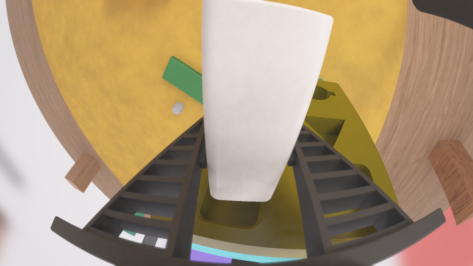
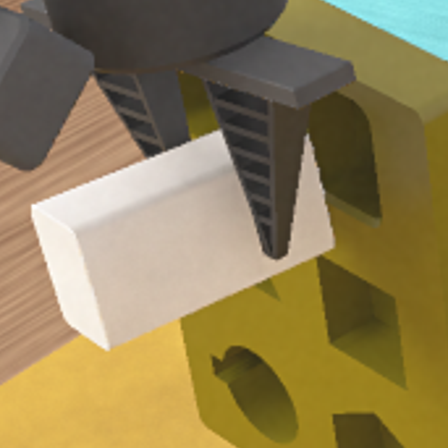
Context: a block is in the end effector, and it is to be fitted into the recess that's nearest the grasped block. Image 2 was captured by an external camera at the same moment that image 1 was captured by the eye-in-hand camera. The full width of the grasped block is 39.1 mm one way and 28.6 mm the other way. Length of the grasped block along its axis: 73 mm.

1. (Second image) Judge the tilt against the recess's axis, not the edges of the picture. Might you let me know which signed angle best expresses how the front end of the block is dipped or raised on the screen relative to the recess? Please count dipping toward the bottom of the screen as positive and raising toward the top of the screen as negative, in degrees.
+5°
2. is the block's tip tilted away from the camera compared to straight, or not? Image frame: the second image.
no
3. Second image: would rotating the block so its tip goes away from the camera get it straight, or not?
yes
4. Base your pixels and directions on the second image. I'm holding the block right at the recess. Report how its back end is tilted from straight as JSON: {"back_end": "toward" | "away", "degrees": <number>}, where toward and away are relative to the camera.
{"back_end": "away", "degrees": 6}
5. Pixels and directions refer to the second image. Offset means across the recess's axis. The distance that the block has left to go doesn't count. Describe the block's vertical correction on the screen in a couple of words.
Move it up
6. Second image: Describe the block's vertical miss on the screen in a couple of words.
Too far down
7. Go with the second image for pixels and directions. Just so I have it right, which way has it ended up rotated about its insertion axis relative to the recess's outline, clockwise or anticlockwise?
Anticlockwise
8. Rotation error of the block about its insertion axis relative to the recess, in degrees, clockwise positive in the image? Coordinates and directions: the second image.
-10
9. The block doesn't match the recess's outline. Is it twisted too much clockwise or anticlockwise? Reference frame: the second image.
anticlockwise
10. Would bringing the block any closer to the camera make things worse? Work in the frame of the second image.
No
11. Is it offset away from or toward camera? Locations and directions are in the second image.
Away
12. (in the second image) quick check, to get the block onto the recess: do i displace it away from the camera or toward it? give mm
toward the camera, 6.5 mm
